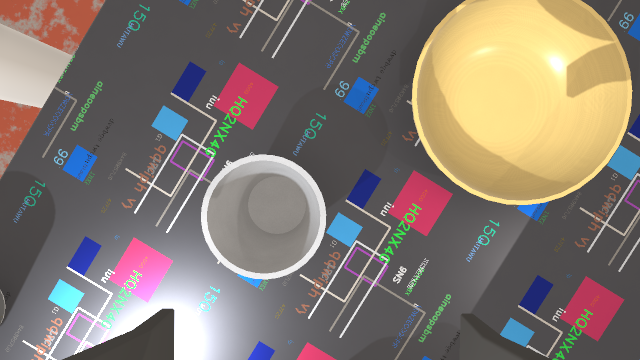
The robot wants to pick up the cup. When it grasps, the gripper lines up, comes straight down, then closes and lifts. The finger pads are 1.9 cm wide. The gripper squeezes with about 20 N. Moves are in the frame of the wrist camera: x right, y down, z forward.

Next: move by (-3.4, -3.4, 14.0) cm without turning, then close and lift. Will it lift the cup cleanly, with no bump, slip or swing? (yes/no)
yes

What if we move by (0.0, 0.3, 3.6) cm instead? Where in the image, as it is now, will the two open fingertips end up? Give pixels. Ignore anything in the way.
(203, 313) and (432, 317)

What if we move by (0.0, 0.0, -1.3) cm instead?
(159, 352) and (473, 357)

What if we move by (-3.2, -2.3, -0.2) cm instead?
(75, 269) and (365, 273)
